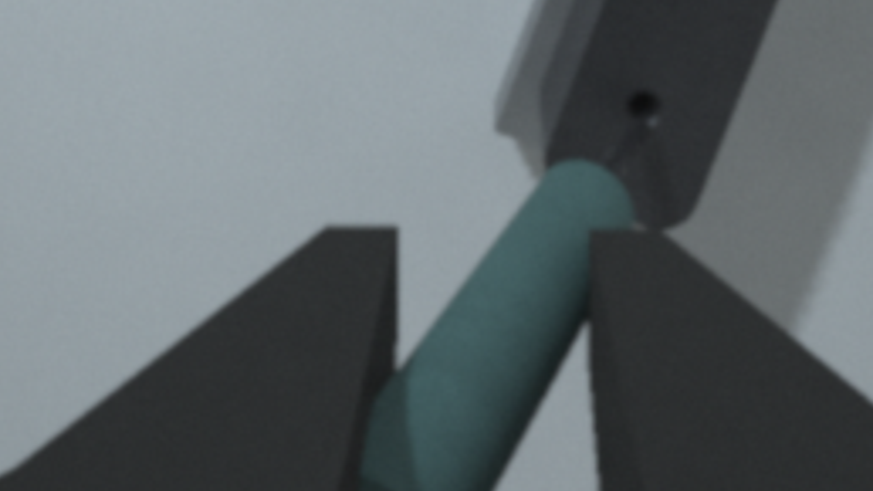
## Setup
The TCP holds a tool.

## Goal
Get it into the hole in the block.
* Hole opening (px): (644, 108)
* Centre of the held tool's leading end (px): (645, 116)
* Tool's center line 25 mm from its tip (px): (563, 244)
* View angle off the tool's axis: 26 deg
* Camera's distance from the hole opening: 13.1 cm
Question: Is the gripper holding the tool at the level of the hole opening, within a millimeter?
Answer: Yes
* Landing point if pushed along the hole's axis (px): (645, 115)
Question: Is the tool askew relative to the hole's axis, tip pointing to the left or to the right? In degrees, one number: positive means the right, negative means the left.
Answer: 20
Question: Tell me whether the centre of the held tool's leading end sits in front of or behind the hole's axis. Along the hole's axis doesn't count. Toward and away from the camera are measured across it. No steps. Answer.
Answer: Behind
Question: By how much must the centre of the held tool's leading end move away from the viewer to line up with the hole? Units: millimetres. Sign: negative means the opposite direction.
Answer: -1
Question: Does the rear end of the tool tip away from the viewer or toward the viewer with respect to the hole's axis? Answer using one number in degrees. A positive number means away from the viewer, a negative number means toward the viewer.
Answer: -6
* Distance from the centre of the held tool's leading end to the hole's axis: 1 mm
